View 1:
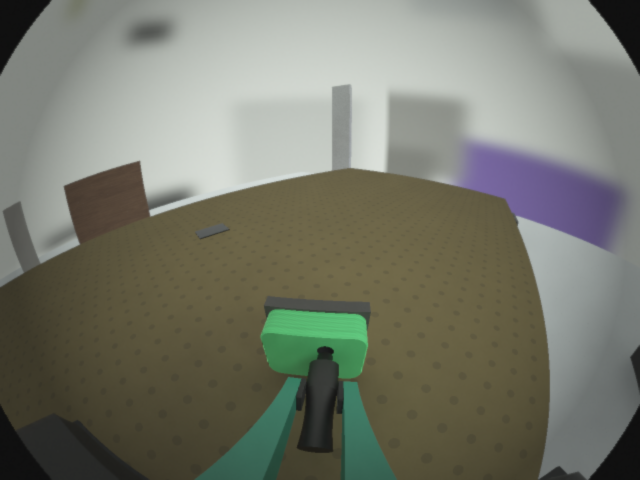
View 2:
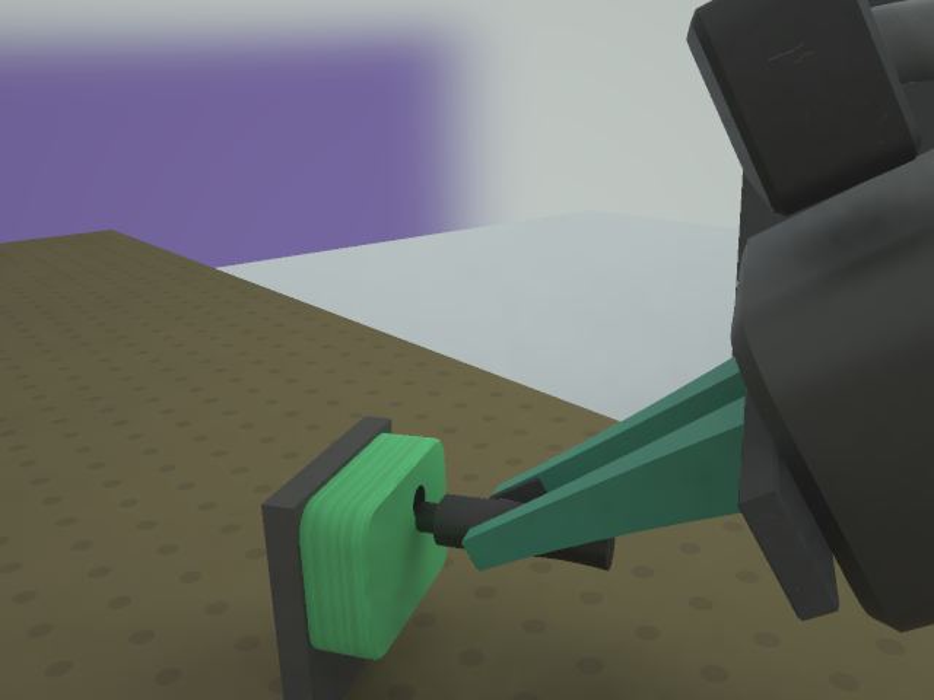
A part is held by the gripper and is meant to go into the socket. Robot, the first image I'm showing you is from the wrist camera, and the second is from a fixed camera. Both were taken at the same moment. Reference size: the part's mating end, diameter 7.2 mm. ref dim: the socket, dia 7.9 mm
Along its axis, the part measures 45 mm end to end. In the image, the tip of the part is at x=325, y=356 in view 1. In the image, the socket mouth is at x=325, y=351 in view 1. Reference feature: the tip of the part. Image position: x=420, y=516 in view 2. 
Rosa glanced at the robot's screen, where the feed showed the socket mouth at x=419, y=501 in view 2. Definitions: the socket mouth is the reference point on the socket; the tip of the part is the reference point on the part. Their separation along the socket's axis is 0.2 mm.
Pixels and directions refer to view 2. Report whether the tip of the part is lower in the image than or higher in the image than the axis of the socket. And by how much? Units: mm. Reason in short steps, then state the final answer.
Tip at x=420, y=516, socket at x=419, y=501
Gap along the axis ≈ 0.2 mm
Pushed straight in, it lands at x=420, y=516
Its miss has a component of 14.5 px toward the bottom of the picture
Scale that way ≈ 4.27 px/mm
Offset = 14.5 / 4.27 = 3.4 mm
Answer: 3.4 mm lower
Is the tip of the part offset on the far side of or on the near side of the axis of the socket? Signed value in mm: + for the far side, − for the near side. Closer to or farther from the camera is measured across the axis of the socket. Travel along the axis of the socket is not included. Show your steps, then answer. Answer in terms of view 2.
View 2: tip at x=420, y=516, socket at x=419, y=501
View 1: tip at x=325, y=356, socket at x=325, y=351
Let g be the gap along the axis, d the offset away from view 2's camera, and s the offset downward in view 2
s ≈ 3.4 mm
In view 2 it looks 0.8 mm out along the axis: 0.94 g + 0.34 d = 0.8
In view 1 it looks 0.1 mm across the axis (right is positive): 0.89 d - 0.45 s = 0.1
Solving: g = 0.2 mm, d = 1.8 mm
Answer: 1.8
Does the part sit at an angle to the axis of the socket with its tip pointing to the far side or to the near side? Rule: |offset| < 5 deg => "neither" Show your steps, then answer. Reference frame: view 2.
Tip at x=420, y=516
30 mm back along its center line: x=543, y=532
If it were straight, that would be at x=543, y=532
The difference has a component of 0.0 px to the near side
At about 0.92 px/mm, that's 0.0 / 0.92 = 0.0 mm
Its back end leans asin(0.0 / 30) = 0° that way
Answer: neither
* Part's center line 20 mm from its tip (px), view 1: x=321, y=393
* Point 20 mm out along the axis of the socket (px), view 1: x=321, y=389
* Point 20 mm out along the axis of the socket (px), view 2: x=500, y=511
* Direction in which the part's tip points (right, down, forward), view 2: [-0.95, -0.06, 0.32]
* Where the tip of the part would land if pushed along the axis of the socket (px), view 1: x=325, y=355
